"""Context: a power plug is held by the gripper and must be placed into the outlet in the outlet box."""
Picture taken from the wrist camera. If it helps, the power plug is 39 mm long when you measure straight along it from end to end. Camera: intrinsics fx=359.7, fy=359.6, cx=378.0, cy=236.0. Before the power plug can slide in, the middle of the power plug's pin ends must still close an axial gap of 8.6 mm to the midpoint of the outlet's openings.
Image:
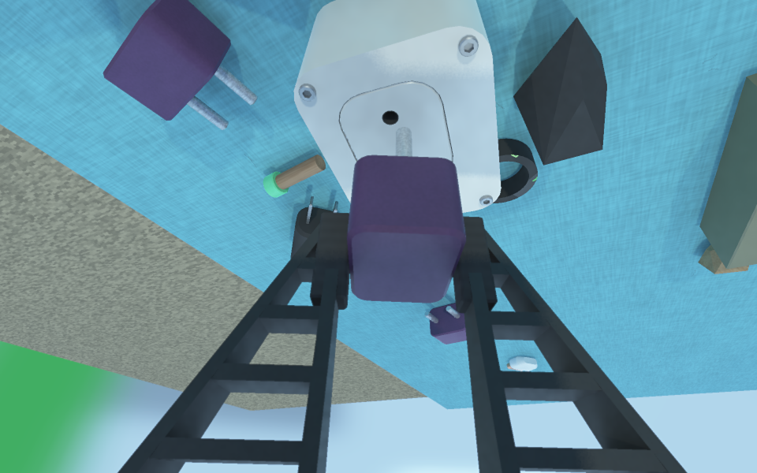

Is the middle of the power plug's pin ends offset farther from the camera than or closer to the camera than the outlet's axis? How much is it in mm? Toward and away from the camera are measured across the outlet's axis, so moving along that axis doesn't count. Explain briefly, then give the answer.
Tip at (401, 158), outlet at (398, 142)
Gap along the axis ≈ 8.6 mm
Pushed straight in, it lands at (400, 140)
Its miss has a component of 2.7 px closer to the camera
Scale that way ≈ 2.57 px/mm
Offset = 2.7 / 2.57 = 1.1 mm
Final answer: 1.1 mm closer
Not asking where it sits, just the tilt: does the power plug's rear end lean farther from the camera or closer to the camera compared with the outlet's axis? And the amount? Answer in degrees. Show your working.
If it were straight, the power plug would be seen about 42° from end-on
It's seen about 42° from end-on
Its rear end leans 42 - 42 = 0°
Final answer: 0°
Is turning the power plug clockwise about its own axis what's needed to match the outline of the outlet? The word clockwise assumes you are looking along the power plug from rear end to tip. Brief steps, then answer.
Across its tip, its midline runs from (394, 158) to (408, 158)
Matched to the outlet, that would run from (394, 160) to (407, 157)
So it's rolled about 19° clockwise
Final answer: no
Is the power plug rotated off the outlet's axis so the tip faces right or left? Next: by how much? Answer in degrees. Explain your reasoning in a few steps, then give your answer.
Tip at (401, 158)
30 mm back along its center line: (401, 240)
If it were straight, that would be at (401, 240)
The difference has a component of 0.0 px left
At about 4.03 px/mm, that's 0.0 / 4.03 = 0.0 mm
Its rear end leans asin(0.0 / 30) = 0° that way
Final answer: 0°
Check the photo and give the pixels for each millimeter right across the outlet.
3.2
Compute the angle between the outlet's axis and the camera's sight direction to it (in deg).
39
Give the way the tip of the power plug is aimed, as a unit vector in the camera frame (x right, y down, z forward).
[0.03, -0.81, 0.59]
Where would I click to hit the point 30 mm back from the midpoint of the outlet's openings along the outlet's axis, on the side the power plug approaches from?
(399, 216)
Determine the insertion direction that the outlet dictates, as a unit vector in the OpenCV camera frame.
[0.03, -0.81, 0.59]
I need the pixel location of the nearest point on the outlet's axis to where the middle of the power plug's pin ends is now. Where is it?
(398, 161)
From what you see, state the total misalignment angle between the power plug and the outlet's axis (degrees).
0
